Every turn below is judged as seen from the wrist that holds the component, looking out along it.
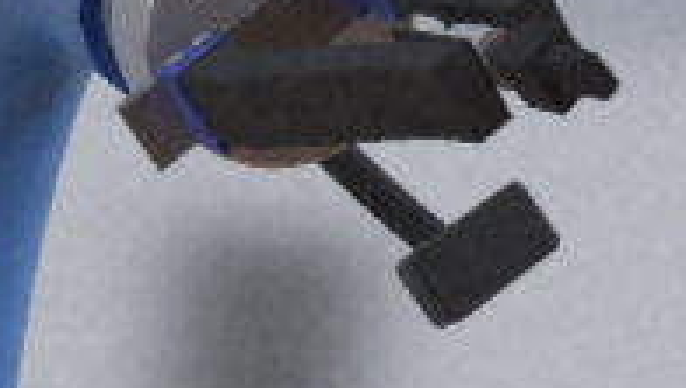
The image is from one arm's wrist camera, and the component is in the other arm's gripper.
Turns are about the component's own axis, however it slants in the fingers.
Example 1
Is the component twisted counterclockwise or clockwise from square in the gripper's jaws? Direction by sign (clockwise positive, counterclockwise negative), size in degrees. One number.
10

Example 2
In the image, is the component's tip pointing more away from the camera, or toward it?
toward

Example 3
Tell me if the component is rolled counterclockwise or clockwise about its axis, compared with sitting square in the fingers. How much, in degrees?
10° clockwise
